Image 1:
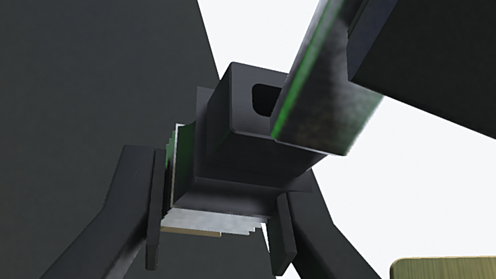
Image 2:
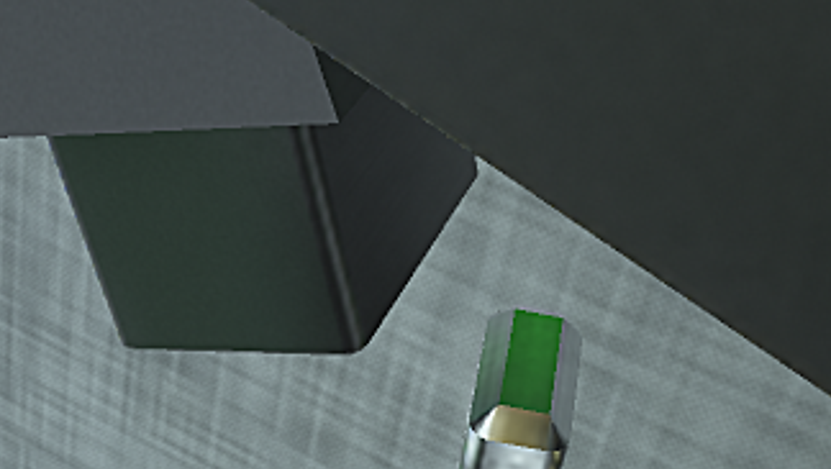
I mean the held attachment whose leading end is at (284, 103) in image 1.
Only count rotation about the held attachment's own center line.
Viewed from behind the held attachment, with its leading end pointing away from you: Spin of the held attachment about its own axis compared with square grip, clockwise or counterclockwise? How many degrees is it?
0 degrees
